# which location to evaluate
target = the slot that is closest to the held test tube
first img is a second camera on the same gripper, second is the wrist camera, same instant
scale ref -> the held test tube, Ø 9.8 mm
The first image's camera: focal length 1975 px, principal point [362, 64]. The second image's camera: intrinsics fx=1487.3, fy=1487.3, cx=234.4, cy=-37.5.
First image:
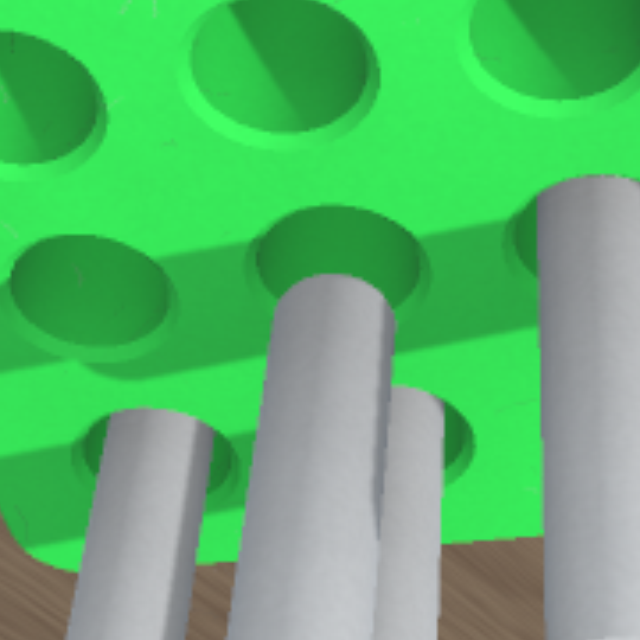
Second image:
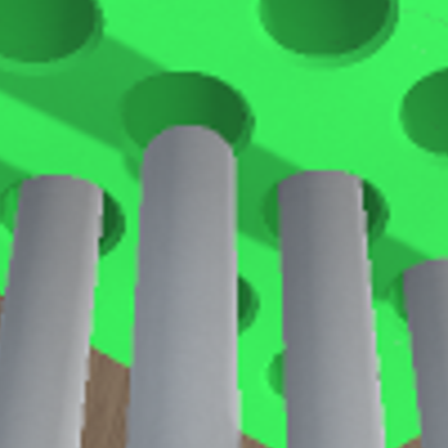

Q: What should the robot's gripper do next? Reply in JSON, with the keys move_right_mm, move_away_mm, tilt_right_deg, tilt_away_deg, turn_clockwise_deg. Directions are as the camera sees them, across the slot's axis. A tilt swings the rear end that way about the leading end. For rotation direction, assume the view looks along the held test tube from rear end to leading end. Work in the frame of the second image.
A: {"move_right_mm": -0.7, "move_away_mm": 0.3, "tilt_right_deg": -1, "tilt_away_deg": 1, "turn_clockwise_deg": 0}
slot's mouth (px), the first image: [337, 273]
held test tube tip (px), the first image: [335, 313]
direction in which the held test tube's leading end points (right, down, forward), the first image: [0.07, -0.61, 0.79]
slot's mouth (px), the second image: [183, 123]
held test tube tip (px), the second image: [188, 155]
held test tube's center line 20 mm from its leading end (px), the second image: [186, 300]
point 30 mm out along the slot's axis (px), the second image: [174, 345]
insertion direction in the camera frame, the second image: [0.00, -0.61, 0.79]
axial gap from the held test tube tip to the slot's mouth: 5.2 mm
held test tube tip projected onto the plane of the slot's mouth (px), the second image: [190, 121]
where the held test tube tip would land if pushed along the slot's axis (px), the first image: [339, 267]
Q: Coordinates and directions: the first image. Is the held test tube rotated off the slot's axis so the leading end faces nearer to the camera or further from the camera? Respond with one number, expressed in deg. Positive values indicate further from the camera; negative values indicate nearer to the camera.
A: 1
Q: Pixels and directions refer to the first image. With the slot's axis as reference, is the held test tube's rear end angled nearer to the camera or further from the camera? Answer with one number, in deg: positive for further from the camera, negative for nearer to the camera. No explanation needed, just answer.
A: -1
